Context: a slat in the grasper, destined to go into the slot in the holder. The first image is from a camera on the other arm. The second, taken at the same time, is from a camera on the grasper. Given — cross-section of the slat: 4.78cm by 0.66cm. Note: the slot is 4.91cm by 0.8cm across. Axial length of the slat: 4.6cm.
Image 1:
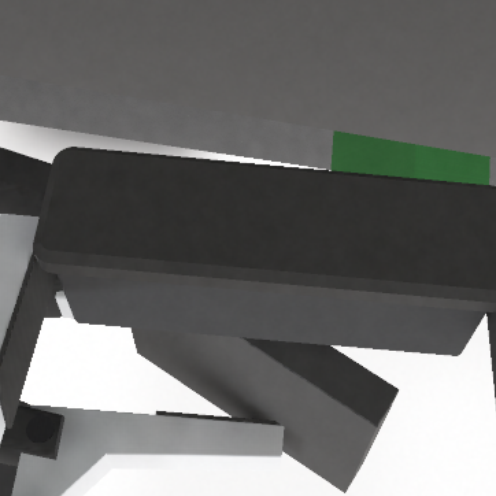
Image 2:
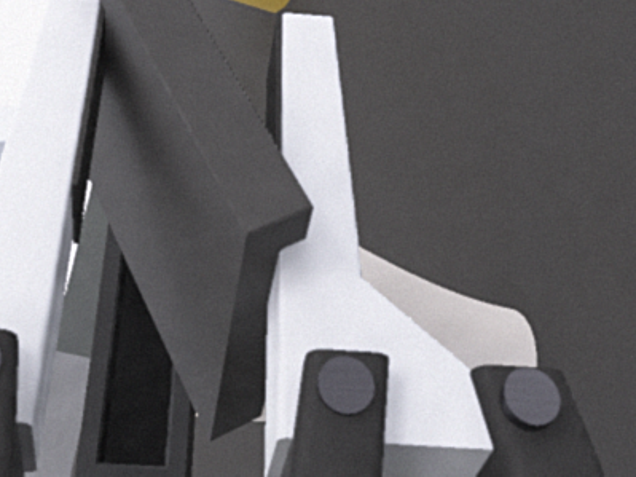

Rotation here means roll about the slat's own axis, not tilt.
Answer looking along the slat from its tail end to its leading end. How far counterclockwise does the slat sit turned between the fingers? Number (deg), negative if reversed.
29

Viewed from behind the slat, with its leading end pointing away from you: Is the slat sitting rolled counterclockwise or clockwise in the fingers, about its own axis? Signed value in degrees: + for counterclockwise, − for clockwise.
29
